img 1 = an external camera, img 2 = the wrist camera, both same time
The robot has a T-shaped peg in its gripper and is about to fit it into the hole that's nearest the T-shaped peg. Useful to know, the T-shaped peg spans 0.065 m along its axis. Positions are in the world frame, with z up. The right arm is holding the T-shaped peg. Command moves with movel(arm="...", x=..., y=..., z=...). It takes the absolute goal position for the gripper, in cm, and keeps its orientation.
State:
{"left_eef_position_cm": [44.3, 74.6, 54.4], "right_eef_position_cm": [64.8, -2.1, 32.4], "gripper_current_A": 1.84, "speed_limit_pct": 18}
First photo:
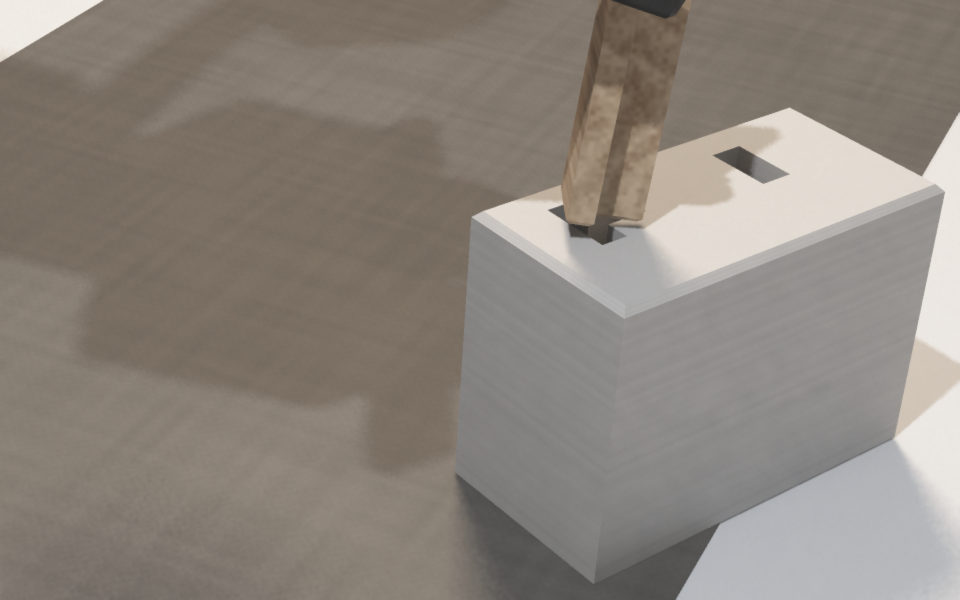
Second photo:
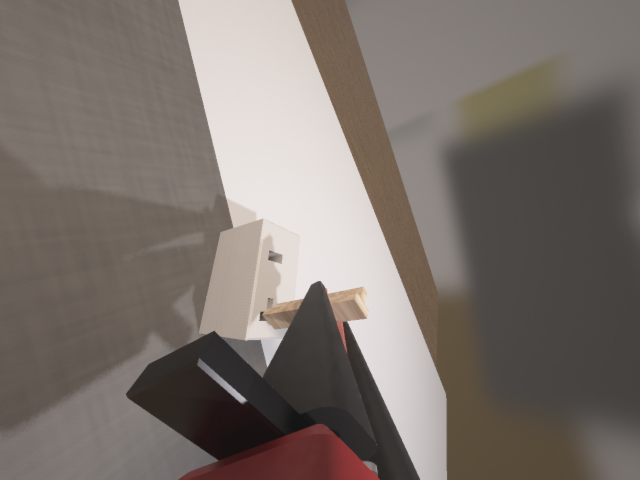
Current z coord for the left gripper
54.4

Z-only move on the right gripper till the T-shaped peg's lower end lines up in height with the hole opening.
movel(arm="right", x=64.8, y=-2.1, z=32.2)

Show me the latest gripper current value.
1.84 A
